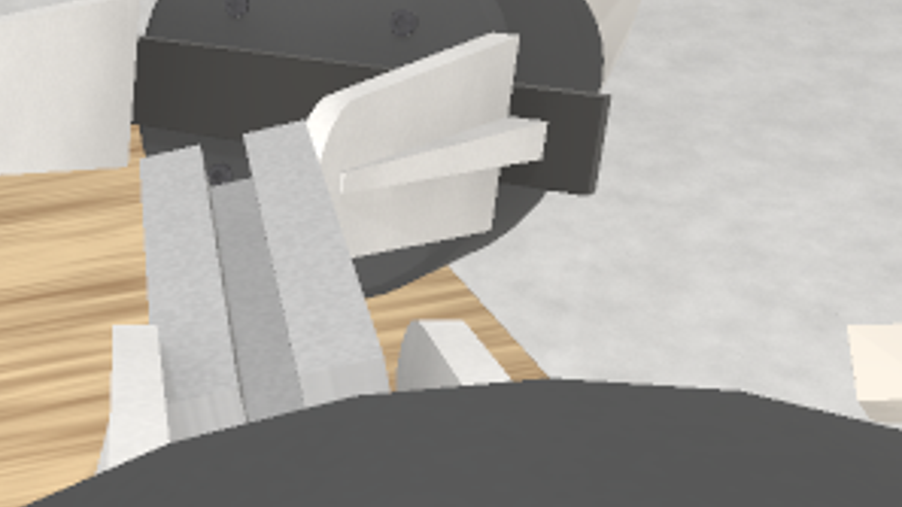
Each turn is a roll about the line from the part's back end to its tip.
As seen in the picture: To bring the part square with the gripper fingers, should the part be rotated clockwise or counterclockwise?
clockwise
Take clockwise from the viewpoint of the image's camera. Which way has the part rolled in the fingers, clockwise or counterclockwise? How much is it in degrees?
counterclockwise, 13.2 degrees
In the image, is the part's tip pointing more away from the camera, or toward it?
away
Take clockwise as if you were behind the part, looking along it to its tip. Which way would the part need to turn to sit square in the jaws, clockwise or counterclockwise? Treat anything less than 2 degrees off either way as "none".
clockwise
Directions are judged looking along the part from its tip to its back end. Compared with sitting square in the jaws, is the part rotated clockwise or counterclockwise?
clockwise
